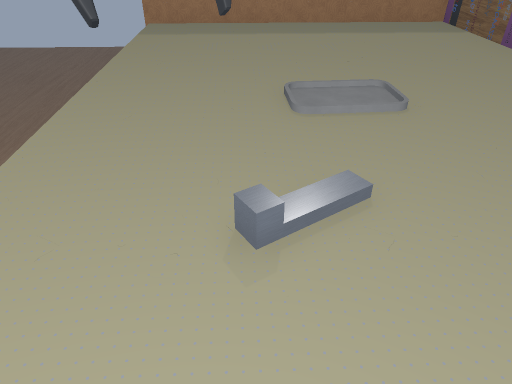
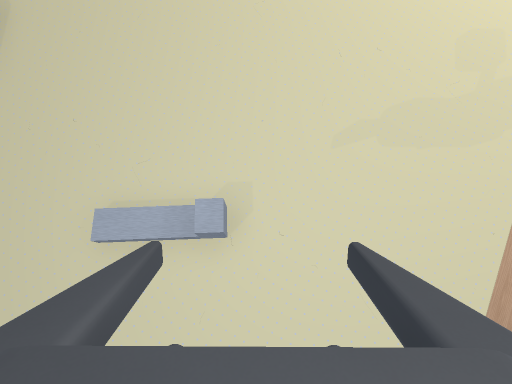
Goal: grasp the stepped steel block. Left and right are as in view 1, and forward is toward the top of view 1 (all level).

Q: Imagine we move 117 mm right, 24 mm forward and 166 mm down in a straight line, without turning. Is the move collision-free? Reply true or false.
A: false
